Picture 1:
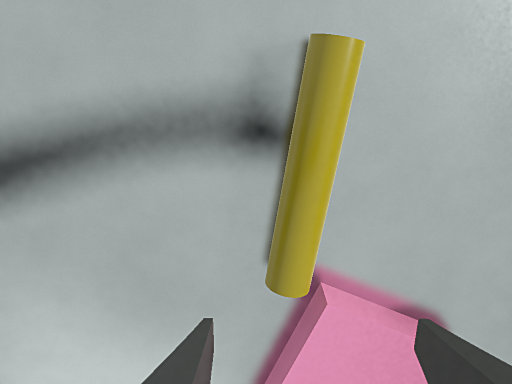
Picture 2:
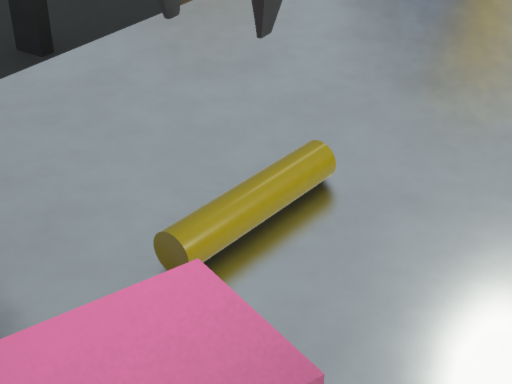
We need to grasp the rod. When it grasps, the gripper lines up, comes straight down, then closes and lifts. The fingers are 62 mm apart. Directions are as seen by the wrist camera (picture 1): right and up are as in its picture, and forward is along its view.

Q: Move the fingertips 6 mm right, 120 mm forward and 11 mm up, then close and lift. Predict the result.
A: It slips out of the fingers as they lift.

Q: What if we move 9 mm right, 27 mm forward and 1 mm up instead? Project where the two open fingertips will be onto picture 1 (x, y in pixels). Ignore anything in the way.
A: (245, 304) and (408, 304)

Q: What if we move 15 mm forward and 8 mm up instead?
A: (218, 293) and (396, 294)
